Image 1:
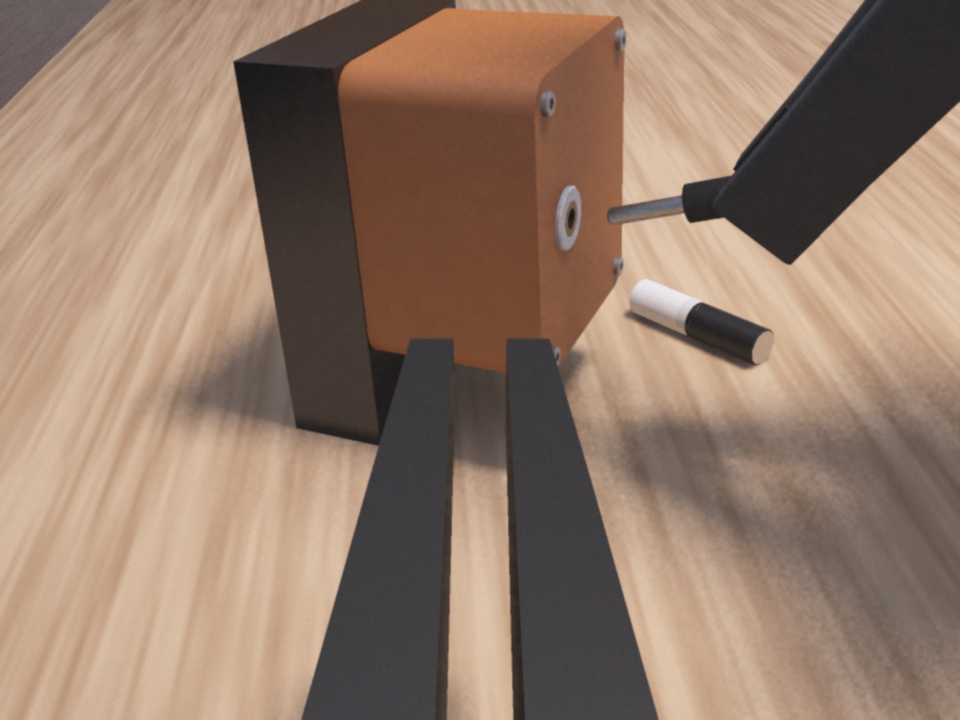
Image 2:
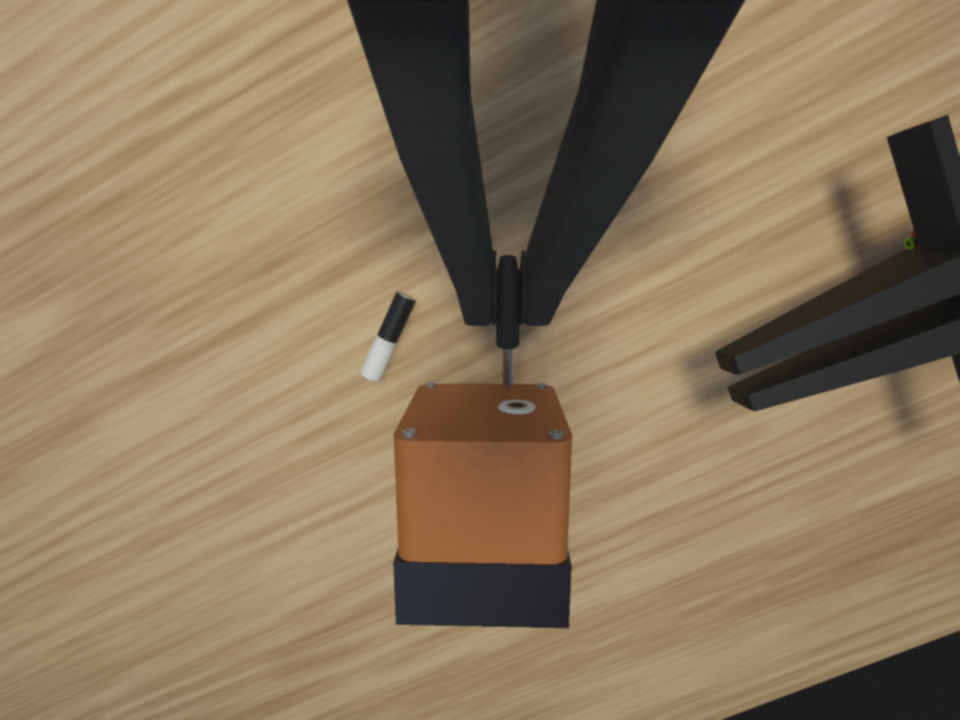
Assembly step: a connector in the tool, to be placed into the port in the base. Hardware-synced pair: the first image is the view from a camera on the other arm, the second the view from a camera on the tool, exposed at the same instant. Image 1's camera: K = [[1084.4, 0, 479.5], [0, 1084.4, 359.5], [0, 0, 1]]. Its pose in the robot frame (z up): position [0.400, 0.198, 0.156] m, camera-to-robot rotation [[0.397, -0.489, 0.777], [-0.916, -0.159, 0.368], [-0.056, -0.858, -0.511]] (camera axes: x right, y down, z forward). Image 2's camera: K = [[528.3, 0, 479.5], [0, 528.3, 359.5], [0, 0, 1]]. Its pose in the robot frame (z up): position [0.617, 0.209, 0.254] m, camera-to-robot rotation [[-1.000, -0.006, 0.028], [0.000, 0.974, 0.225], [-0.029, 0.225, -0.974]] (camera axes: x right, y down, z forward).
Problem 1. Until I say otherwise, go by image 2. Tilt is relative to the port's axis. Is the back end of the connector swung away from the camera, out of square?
No

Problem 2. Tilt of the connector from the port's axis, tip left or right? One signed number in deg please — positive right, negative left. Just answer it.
0

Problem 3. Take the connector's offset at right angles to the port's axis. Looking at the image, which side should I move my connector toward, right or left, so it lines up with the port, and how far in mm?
Right, 4 mm

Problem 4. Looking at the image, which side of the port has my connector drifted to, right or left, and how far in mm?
Left, 4 mm

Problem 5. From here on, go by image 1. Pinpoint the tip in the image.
(609, 217)

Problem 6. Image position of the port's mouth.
(571, 218)

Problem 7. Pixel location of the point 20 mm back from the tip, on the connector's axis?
(697, 201)

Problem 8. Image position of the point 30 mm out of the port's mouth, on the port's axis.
(706, 234)

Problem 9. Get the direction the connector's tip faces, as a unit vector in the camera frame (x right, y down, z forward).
[-0.87, 0.10, 0.48]

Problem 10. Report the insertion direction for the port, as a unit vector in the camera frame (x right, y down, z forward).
[-0.92, -0.16, 0.37]

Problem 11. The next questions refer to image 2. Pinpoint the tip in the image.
(507, 385)

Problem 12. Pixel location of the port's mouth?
(517, 405)

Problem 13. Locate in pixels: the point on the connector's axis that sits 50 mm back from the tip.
(507, 259)

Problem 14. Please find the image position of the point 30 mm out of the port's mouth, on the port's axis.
(518, 328)

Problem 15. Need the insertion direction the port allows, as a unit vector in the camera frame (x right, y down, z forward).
[0.00, 0.97, 0.23]

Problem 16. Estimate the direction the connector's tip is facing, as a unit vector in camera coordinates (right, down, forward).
[0.02, 0.87, 0.49]

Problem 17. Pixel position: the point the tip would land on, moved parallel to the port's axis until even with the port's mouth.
(507, 404)

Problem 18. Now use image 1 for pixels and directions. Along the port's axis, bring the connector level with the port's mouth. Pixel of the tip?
(576, 213)

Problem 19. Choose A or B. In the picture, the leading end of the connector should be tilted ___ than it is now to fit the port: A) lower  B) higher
B

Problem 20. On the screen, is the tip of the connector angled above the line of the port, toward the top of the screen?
No
